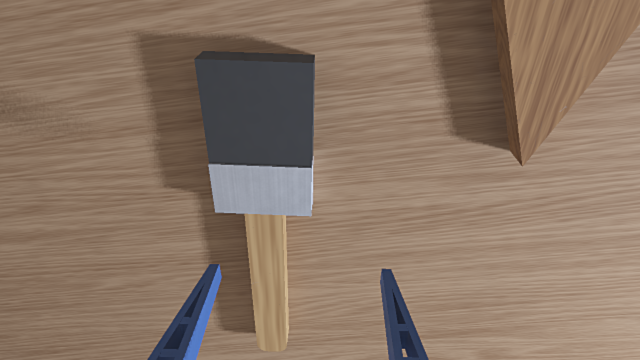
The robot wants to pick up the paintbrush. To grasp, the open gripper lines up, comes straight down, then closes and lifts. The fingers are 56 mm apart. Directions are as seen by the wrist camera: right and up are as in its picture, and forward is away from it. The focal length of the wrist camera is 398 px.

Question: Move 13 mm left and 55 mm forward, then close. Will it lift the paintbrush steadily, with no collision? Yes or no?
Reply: No

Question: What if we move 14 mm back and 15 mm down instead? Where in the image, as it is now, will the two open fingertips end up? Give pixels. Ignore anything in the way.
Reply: (209, 329) and (387, 335)

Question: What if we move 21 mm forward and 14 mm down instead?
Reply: (233, 293) and (372, 297)

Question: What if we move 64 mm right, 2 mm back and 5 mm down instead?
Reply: (403, 286) and (568, 290)

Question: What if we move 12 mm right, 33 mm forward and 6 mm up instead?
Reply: (267, 238) and (397, 241)

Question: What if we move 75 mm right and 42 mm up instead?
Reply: (433, 151) and (596, 154)
